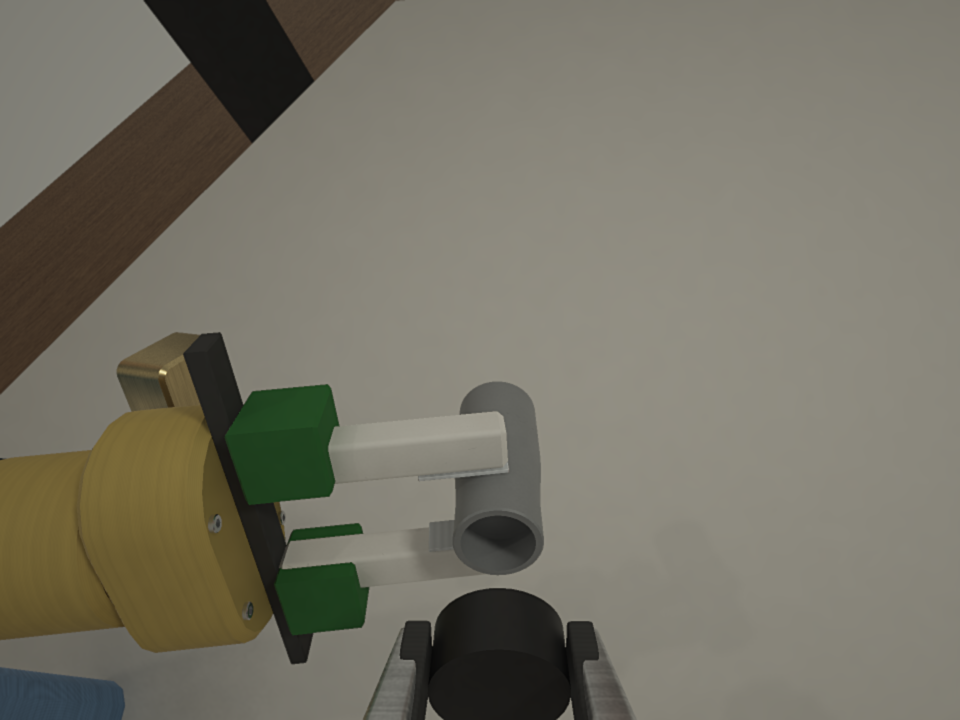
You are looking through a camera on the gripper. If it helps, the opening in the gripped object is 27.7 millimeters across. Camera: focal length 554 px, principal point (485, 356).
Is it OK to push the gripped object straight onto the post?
Yes. It's lined up and straight, so slide it straight on.

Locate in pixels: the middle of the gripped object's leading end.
(498, 631)

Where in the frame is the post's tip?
(498, 544)

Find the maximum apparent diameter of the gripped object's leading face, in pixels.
128

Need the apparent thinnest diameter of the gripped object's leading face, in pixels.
85

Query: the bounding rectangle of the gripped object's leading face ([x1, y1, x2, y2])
[434, 586, 563, 671]

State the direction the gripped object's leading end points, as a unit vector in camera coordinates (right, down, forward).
[0.02, -0.46, 0.89]

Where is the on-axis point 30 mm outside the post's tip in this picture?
(498, 640)

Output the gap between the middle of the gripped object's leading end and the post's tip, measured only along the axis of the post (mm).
27.7

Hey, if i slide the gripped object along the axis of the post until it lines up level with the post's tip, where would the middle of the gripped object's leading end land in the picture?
(498, 544)

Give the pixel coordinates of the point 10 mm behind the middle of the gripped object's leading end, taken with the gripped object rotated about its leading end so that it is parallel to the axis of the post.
(499, 671)
